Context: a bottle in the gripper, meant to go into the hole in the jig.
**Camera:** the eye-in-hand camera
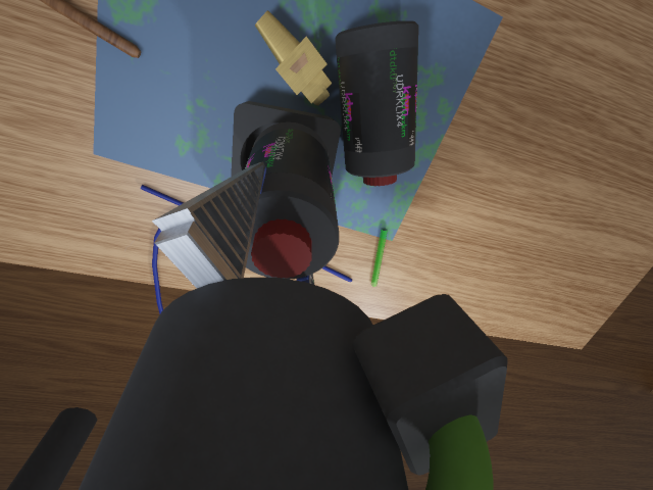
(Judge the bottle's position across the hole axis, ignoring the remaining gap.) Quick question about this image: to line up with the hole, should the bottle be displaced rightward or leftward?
It should be displaced leftward.
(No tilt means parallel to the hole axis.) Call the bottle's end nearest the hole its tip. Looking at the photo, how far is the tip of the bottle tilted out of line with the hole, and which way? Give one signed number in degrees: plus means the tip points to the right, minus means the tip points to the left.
3.2°
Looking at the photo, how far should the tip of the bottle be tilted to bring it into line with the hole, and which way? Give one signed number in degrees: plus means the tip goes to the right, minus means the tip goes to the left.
-3.2°
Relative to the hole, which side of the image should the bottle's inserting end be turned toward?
Left
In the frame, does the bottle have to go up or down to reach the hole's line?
It has to go down in the frame.
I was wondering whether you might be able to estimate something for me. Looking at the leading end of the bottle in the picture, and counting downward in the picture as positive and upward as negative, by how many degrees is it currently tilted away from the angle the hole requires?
-12.1°
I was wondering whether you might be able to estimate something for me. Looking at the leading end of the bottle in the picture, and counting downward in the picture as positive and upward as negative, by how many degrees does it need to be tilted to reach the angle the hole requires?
+12.1°
